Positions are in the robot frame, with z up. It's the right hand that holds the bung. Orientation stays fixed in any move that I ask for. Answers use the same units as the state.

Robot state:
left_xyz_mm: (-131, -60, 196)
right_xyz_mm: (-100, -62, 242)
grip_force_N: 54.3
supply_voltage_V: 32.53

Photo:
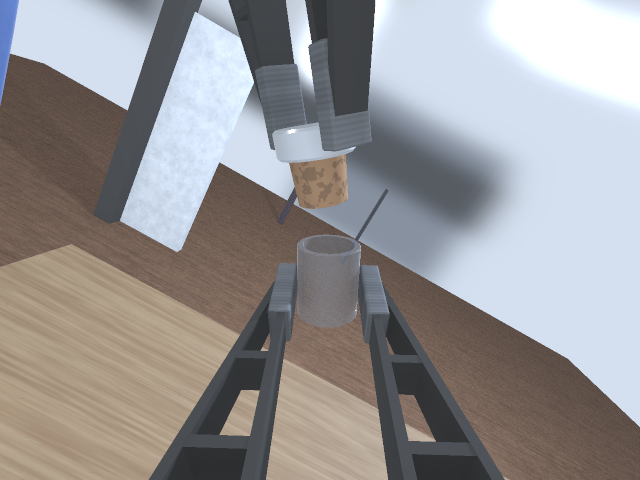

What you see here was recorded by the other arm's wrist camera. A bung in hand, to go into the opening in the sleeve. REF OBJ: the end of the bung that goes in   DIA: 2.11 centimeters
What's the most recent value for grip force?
54.3 N

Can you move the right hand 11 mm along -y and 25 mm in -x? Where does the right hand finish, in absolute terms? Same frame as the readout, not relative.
(-125, -73, 242)
